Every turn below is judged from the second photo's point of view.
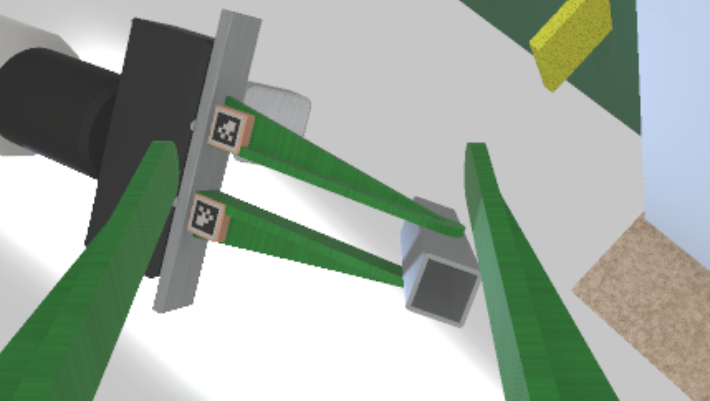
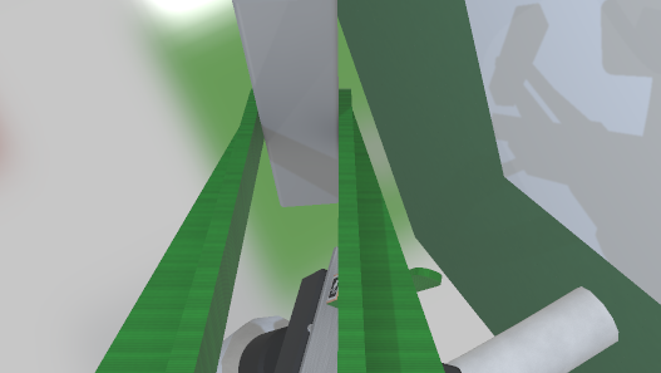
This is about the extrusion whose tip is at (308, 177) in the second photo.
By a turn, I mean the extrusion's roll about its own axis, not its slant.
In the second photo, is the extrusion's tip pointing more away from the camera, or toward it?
Away
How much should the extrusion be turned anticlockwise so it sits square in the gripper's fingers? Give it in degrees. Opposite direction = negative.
-4.3
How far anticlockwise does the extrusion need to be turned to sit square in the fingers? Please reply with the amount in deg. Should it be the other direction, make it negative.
-4.3
